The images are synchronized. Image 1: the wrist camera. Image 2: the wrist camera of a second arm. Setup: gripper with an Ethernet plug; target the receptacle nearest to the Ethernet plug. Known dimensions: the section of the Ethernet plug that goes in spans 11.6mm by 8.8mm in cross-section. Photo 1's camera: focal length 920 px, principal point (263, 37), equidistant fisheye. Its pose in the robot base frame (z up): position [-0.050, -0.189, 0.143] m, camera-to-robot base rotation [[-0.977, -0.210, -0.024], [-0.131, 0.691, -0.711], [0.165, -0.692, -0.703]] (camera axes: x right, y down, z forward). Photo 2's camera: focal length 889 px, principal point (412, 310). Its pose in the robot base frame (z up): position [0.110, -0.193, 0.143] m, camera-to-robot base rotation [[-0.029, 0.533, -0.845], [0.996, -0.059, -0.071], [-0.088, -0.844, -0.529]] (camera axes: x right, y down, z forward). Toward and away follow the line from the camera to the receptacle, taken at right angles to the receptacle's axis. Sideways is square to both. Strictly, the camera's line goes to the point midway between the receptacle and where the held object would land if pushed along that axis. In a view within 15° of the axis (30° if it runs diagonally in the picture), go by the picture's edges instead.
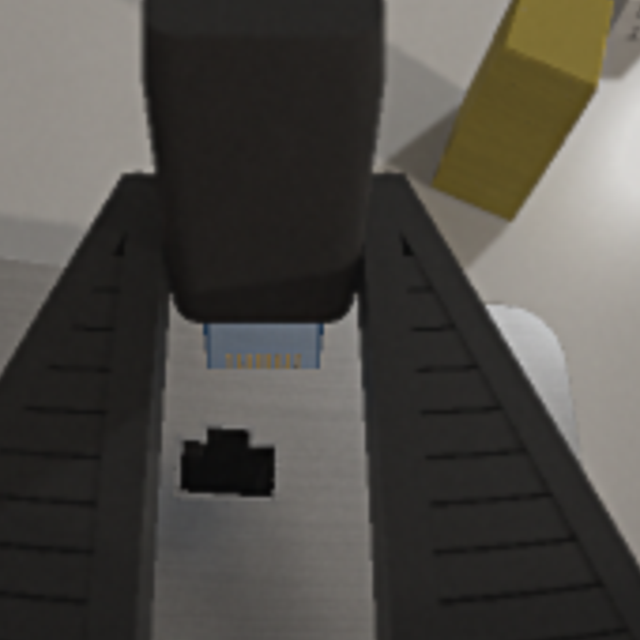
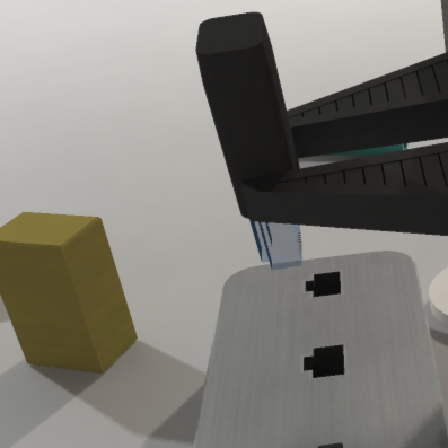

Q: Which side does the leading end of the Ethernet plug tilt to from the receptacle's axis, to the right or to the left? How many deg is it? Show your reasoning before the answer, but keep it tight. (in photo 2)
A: Leading end at (287, 252)
50 mm back along its center line: (230, 34)
If it were straight, that would be at (243, 17)
The difference has a component of 15.1 px to the left
At about 5.5 px/mm, that's 15.1 / 5.5 = 2.7 mm
Its upper end leans asin(2.7 / 50) = 3° that way, so its leading end points to the right
Answer: 3° right
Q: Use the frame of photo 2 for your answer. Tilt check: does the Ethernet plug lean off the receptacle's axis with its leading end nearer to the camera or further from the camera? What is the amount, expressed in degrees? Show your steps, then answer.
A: If it were straight, the Ethernet plug would be seen about 63° from end-on
It's seen about 54° from end-on
Its upper end leans 63 - 54 = 9° nearer to the camera, so its leading end points further from the camera
Answer: 9° further
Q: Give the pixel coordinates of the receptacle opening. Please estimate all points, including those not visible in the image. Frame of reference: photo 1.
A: (227, 469)
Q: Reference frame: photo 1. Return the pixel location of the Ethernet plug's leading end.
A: (263, 343)
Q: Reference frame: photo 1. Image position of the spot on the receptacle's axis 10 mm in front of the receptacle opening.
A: (238, 445)
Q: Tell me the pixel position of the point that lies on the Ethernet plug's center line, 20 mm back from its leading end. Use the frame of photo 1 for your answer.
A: (263, 239)
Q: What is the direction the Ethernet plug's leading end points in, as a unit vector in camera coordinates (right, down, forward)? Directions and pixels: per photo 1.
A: [0.00, 0.73, 0.68]
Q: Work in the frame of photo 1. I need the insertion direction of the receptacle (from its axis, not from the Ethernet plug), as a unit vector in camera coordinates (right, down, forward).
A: [-0.17, 0.69, 0.70]
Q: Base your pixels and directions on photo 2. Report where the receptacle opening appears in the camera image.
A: (328, 361)
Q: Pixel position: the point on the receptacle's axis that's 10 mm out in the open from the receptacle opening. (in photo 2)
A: (322, 325)
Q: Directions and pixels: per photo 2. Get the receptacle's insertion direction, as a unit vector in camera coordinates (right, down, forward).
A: [0.09, 0.84, 0.53]
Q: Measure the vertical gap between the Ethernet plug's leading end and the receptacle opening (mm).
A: 30.0
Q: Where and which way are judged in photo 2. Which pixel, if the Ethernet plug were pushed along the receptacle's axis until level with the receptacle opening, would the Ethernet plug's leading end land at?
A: (307, 364)
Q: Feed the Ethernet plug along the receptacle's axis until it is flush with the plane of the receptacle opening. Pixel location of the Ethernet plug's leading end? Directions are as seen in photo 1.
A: (226, 435)
